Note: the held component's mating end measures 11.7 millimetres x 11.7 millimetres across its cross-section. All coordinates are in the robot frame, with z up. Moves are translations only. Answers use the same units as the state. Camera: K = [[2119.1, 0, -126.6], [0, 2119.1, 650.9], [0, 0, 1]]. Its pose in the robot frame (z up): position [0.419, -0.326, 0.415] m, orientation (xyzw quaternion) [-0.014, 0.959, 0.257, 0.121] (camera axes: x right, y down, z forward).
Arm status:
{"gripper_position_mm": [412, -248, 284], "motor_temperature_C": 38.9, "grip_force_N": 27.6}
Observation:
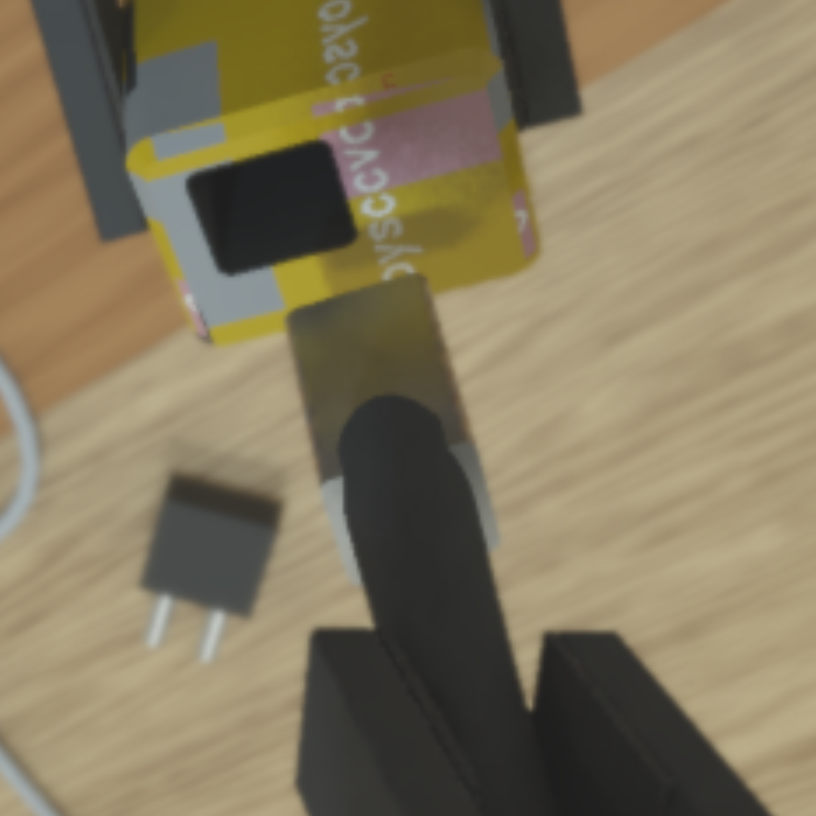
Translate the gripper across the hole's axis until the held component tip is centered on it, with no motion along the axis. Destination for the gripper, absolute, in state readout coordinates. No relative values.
[419, -251, 287]
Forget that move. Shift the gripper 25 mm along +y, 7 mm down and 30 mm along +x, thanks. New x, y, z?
[442, -223, 277]
